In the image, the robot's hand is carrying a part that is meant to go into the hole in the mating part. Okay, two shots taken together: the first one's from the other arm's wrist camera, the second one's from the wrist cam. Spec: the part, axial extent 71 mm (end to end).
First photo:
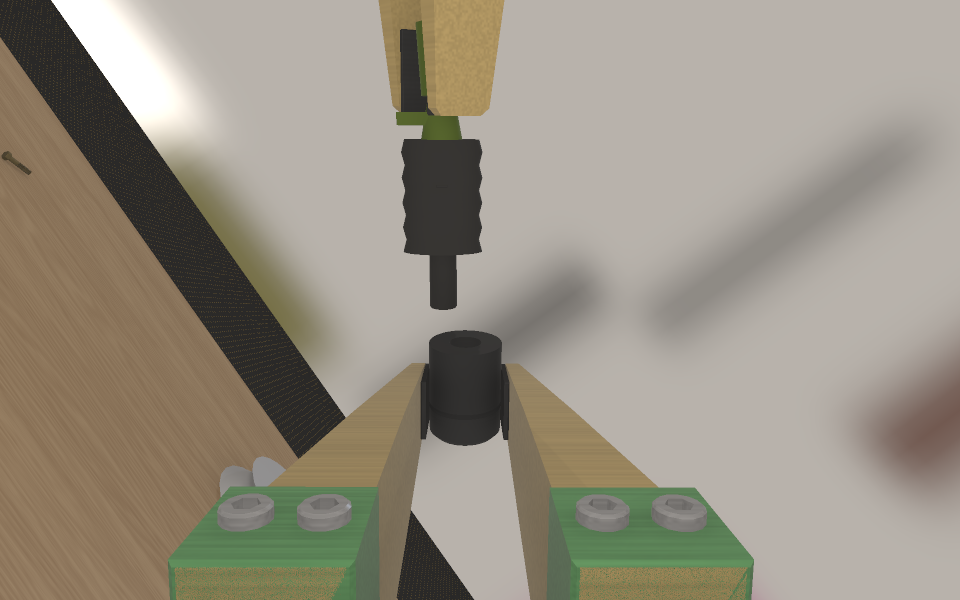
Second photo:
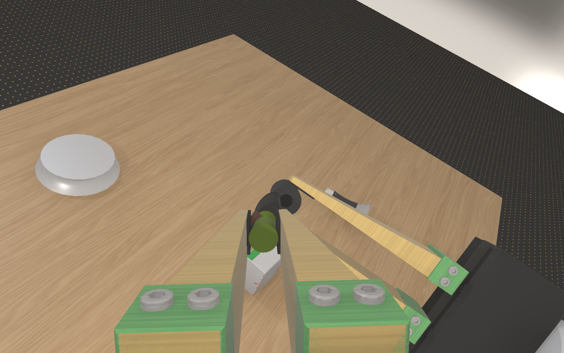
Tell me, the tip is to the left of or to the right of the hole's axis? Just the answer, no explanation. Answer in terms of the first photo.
left
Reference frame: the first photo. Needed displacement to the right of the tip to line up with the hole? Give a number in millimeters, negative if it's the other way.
+6
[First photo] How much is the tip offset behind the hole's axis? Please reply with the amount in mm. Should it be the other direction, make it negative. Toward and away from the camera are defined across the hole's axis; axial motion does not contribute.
+10
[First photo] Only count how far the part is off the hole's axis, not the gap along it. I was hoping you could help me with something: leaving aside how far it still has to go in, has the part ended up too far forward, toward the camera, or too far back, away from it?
back
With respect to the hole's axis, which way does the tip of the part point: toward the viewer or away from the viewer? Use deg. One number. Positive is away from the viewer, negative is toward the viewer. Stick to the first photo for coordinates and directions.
-1
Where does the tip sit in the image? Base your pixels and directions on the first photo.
(443, 306)
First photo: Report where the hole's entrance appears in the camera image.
(465, 342)
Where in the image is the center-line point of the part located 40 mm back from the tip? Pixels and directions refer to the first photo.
(441, 154)
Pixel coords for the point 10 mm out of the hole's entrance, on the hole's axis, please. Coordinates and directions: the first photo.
(465, 305)
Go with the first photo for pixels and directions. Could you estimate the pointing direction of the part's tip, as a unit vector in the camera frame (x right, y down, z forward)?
[0.00, 0.97, 0.26]
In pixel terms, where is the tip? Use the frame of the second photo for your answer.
(267, 202)
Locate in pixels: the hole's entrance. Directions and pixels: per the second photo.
(286, 200)
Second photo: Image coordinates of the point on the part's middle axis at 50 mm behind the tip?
(265, 224)
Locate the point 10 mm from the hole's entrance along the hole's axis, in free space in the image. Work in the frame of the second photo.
(286, 204)
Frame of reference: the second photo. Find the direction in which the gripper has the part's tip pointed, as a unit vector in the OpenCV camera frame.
[-0.01, -0.14, 0.99]
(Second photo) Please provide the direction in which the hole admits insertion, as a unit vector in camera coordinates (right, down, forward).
[-0.04, -0.14, 0.99]
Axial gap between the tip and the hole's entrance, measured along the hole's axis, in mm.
7 mm
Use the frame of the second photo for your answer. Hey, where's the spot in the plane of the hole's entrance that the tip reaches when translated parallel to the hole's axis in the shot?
(267, 200)
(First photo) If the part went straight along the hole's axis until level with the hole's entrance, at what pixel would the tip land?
(443, 330)
